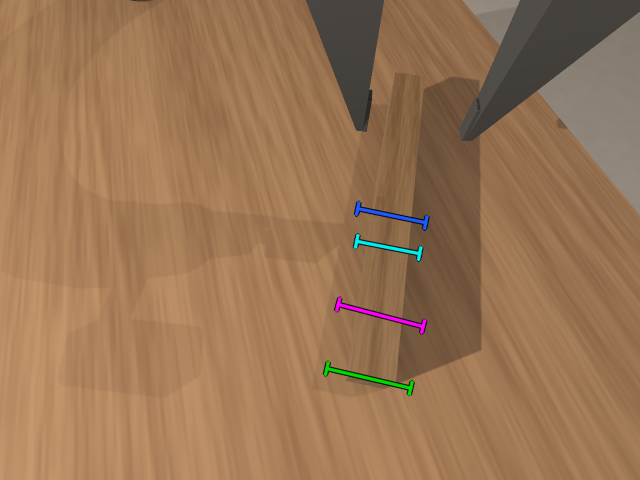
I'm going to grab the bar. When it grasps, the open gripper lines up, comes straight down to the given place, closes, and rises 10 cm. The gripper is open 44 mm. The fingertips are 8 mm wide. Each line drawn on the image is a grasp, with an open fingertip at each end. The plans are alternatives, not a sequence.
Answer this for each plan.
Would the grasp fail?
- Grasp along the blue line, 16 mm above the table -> No.
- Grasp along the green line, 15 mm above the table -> No.
